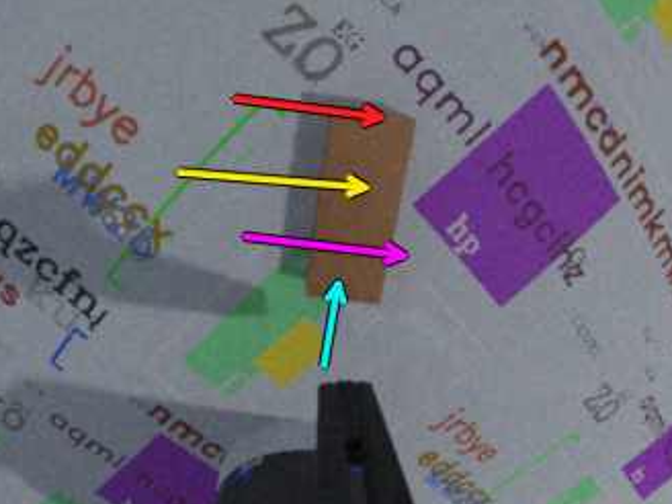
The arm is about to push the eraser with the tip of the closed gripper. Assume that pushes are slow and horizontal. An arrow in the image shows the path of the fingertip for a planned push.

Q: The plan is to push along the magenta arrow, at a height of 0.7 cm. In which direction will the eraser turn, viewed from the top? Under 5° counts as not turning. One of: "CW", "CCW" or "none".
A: CCW

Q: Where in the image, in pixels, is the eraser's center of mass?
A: [356, 205]

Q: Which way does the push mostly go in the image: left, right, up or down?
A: right
